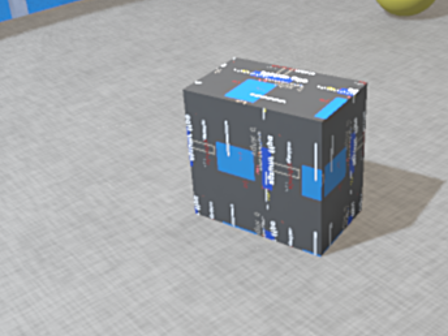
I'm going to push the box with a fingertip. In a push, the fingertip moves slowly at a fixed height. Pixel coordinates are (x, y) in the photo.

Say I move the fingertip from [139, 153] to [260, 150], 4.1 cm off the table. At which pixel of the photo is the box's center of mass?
[275, 152]

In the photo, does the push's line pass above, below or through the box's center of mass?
Through it

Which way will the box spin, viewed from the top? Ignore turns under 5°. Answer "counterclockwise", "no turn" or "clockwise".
no turn
